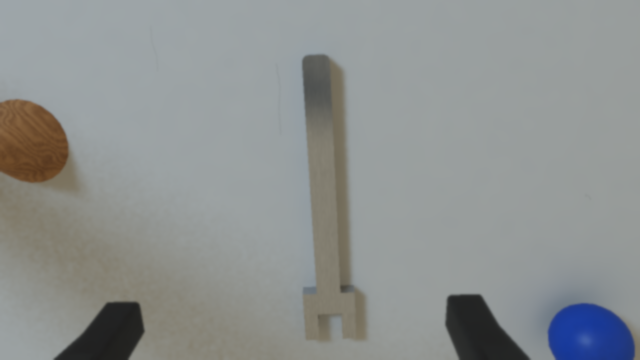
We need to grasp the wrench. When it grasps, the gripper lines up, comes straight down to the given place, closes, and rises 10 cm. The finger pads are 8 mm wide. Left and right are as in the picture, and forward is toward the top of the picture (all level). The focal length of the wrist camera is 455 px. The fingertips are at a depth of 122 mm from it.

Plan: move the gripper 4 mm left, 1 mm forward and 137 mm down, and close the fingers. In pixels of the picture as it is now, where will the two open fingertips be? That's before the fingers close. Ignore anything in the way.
[228, 166] and [374, 163]

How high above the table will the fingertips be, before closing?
12 mm

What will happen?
The fingers miss it, and close on air.

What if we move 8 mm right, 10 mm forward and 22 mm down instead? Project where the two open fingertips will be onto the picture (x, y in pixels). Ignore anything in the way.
[190, 246] and [454, 239]

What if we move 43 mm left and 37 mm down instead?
[61, 251] and [293, 246]

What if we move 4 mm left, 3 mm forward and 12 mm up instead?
[108, 336] and [443, 329]

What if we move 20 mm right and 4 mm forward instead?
[216, 304] and [523, 298]

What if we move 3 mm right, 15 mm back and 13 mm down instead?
[175, 333] and [441, 328]
